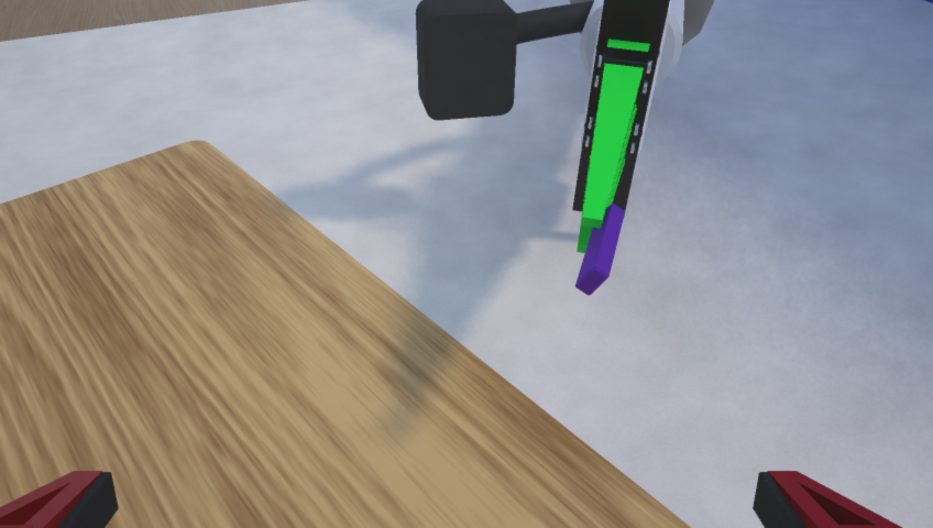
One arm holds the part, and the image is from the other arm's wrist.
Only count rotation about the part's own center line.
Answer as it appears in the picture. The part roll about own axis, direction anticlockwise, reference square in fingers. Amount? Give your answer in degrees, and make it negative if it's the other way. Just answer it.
-27
